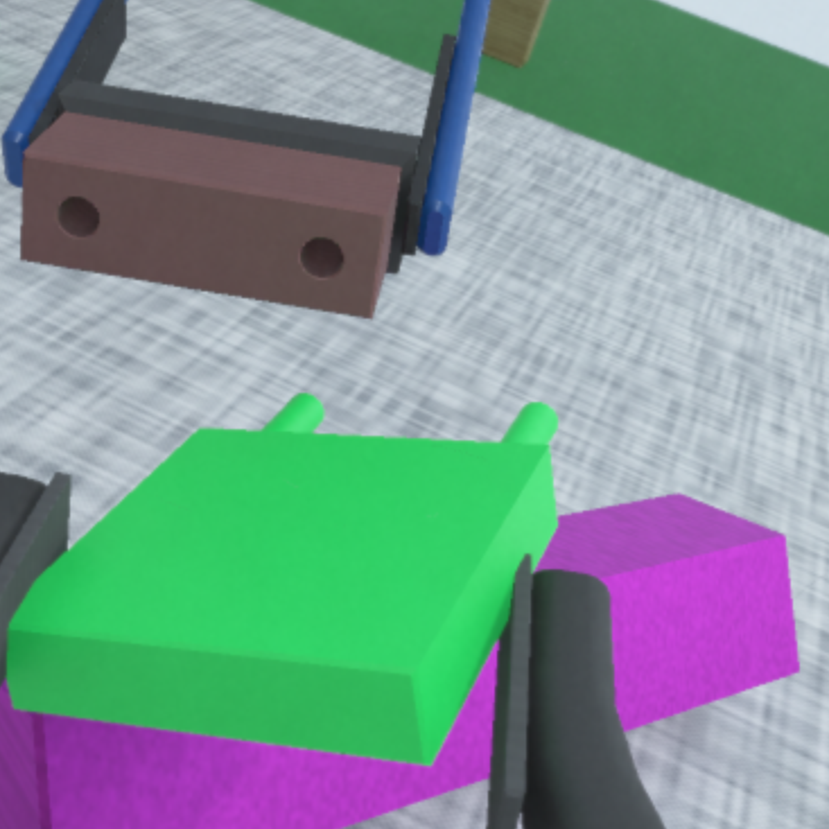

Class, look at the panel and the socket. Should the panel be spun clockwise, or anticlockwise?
clockwise
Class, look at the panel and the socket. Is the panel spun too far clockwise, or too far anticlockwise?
anticlockwise
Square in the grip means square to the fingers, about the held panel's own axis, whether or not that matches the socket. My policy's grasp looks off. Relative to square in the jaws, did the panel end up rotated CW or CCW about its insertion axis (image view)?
CCW
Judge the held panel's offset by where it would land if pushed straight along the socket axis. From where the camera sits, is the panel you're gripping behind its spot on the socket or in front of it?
Behind
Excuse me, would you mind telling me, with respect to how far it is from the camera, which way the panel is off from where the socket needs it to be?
Too far from the camera
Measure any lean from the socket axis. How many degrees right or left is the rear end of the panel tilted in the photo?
14° left.
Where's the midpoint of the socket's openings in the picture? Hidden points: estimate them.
(199, 238)
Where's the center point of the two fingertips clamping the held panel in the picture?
(287, 555)
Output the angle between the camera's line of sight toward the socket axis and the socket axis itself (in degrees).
26°
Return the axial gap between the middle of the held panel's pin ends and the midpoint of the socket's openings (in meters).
0.0049 m
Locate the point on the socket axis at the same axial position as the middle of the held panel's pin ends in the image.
(189, 254)
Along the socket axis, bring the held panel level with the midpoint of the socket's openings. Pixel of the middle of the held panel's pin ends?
(424, 393)
